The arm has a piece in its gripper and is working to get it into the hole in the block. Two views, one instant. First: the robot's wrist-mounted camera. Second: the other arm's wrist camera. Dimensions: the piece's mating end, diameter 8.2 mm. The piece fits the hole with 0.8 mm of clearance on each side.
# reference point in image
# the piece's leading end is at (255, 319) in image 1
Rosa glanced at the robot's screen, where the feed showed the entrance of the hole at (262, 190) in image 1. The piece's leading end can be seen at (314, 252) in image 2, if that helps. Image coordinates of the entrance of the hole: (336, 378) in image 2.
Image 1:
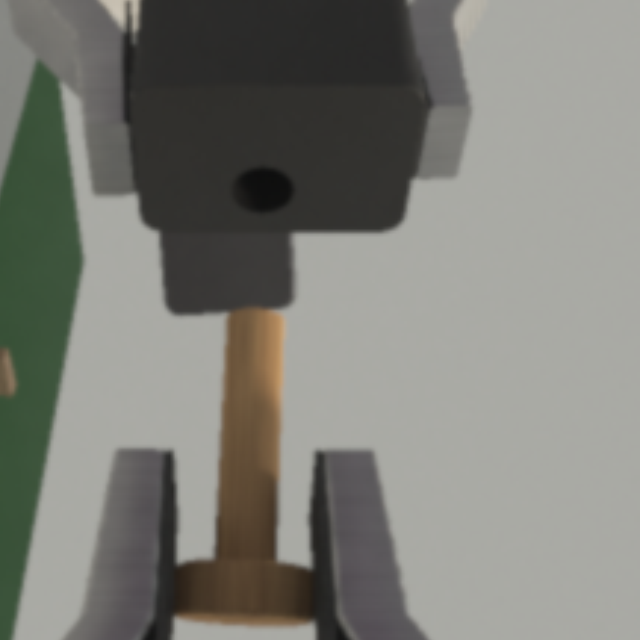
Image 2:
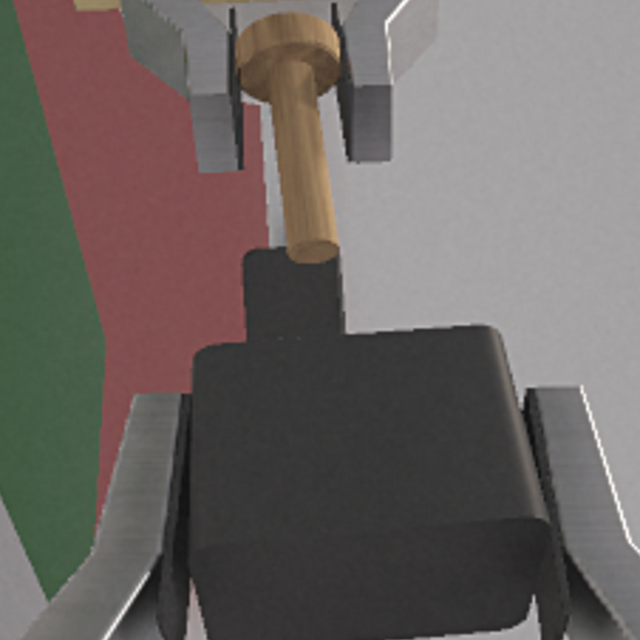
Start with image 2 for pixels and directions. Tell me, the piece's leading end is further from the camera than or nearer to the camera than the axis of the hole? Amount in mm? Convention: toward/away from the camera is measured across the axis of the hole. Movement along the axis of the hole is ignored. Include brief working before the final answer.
Tip at (314, 252), hole at (336, 378)
Gap along the axis ≈ 26.1 mm
Pushed straight in, it lands at (326, 379)
Its miss has a component of 0.3 px further from the camera
Scale that way ≈ 4.4 px/mm
Offset = 0.3 / 4.4 = 0.1 mm
Final answer: Further, 0.1 mm

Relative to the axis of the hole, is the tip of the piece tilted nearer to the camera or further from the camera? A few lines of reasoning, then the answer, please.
Tip at (314, 252)
30 mm back along its center line: (293, 98)
If it were straight, that would be at (302, 136)
The difference has a component of 44.0 px nearer to the camera
At about 4.65 px/mm, that's 44.0 / 4.65 = 9.5 mm
Its tail end leans asin(9.5 / 30) = 18° that way, so its tip points further from the camera
Final answer: Further

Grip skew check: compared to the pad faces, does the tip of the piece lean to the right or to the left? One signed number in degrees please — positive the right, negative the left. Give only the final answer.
3

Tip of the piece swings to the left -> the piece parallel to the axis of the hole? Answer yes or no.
Yes
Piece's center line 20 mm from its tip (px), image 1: (249, 457)
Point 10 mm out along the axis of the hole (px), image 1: (263, 237)
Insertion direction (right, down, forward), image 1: [0.00, -0.79, 0.62]
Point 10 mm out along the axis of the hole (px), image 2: (331, 326)
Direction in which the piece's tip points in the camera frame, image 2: [0.14, 0.90, -0.41]
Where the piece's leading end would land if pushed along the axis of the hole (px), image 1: (253, 190)
